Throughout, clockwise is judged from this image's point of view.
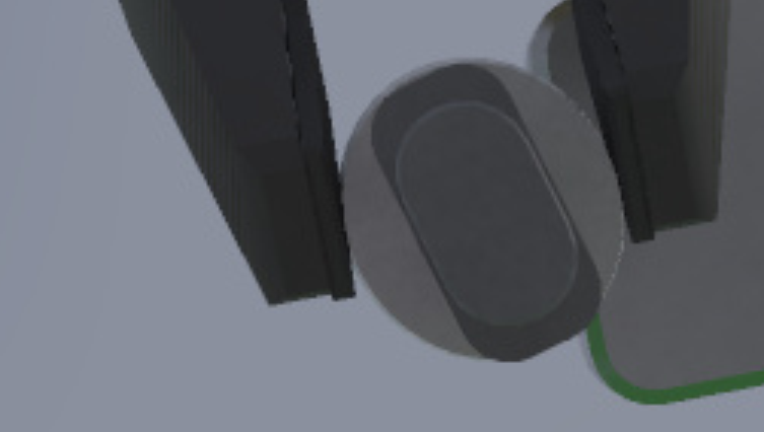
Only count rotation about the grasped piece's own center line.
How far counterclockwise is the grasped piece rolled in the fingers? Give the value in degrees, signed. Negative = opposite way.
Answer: 15
